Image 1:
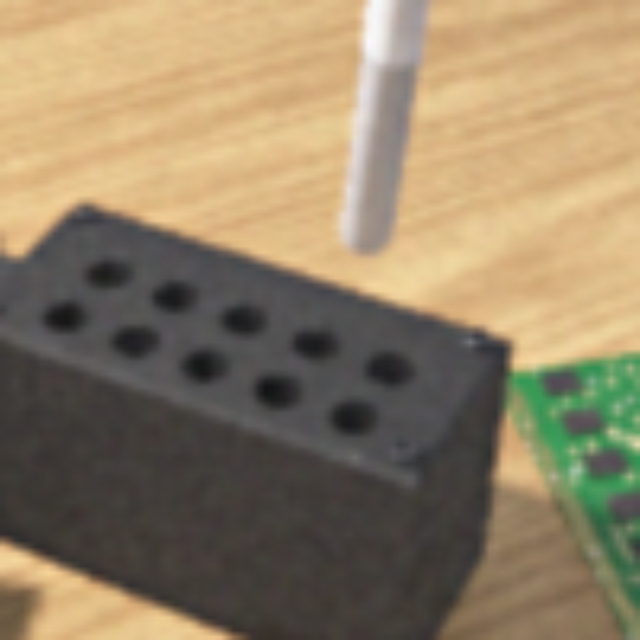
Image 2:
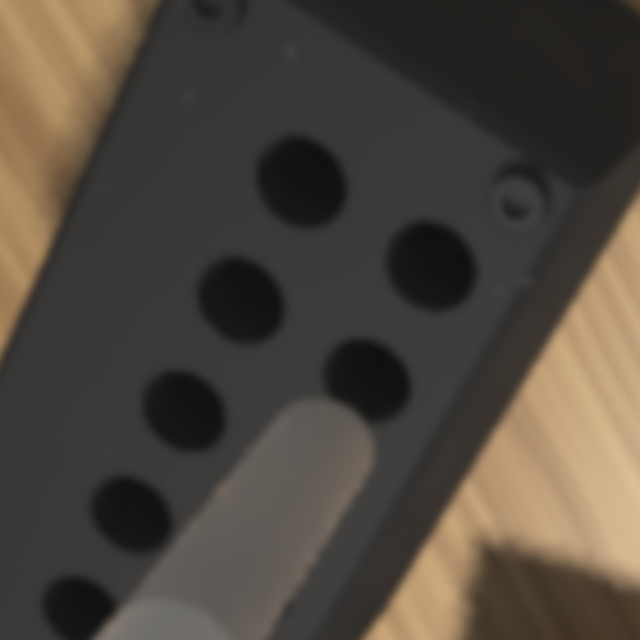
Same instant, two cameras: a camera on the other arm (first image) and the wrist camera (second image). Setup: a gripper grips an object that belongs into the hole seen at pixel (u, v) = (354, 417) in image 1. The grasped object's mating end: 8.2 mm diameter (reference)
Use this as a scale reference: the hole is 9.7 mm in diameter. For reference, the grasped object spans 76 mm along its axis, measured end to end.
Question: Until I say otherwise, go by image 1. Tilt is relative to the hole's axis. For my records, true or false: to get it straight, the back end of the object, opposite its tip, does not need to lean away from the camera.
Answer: False
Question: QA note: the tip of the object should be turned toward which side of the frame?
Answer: Right
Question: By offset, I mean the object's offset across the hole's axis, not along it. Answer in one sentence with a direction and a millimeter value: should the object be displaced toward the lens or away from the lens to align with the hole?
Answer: It should be displaced 6.6 mm away from the lens.
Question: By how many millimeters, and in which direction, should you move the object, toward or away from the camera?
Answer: 6.6 mm away from the camera
